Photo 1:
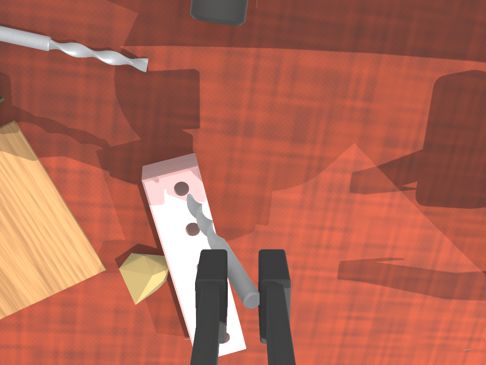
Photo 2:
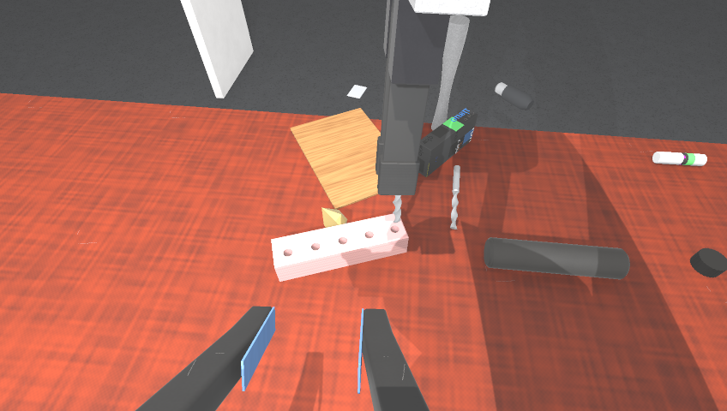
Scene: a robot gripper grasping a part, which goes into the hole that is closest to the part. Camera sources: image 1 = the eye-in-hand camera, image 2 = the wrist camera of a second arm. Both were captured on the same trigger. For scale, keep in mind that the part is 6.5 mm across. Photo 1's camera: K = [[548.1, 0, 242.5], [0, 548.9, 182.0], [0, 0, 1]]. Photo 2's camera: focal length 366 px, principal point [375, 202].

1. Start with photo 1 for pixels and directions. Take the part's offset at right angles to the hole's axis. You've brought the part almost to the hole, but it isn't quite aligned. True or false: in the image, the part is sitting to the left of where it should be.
False

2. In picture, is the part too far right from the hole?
Yes

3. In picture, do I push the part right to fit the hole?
No

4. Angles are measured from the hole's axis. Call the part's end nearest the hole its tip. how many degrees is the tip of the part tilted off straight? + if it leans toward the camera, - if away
+5°

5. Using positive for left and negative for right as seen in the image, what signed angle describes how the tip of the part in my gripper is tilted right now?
11°

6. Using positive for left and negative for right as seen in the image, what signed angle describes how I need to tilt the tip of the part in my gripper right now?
-11°
